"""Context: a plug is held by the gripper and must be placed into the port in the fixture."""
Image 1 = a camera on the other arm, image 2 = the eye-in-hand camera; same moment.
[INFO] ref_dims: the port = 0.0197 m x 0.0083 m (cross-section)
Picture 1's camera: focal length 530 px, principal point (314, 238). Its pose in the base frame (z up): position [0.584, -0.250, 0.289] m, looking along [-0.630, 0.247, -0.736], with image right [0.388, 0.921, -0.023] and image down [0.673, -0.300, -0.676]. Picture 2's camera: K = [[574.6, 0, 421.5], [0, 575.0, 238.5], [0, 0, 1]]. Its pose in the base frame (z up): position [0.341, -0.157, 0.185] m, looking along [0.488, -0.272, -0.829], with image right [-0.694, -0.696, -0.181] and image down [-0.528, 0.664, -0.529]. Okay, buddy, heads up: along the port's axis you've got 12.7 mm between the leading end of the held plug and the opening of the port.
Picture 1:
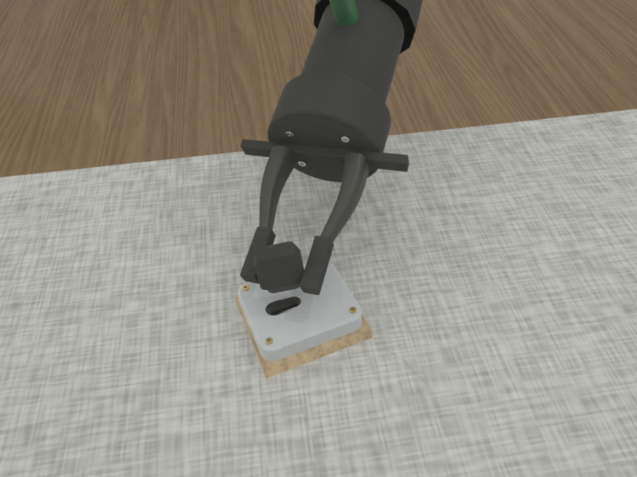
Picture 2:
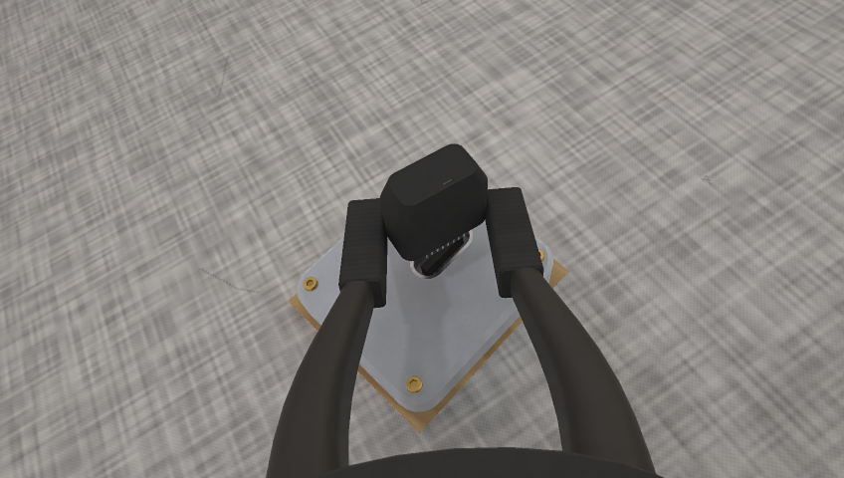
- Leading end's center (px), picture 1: (284, 286)
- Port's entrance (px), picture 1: (284, 305)
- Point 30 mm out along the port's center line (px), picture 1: (278, 267)
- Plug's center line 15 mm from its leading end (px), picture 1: (279, 267)
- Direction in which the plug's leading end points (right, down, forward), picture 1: [0.12, 0.72, 0.68]
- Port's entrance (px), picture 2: (441, 249)
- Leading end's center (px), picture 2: (437, 237)
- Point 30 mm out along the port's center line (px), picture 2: (431, 192)
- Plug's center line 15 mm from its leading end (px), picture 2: (435, 205)
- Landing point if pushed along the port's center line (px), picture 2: (441, 258)
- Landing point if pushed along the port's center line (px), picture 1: (286, 301)

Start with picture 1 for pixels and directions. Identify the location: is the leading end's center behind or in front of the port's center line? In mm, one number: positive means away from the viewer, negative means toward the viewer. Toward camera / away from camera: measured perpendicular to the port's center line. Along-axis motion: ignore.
2.5

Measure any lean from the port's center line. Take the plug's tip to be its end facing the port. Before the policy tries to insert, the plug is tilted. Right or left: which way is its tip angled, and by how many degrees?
Right, 4 degrees

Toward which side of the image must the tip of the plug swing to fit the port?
Left

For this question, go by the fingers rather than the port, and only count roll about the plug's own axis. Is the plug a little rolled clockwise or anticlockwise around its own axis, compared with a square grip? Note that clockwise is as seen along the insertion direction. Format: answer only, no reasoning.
Anticlockwise

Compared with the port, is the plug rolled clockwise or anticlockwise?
Clockwise

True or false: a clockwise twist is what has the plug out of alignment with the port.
True

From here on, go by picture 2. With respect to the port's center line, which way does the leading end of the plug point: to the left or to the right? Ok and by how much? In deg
3 degrees left

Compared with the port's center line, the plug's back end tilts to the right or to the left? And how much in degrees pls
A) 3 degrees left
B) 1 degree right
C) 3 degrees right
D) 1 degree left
C
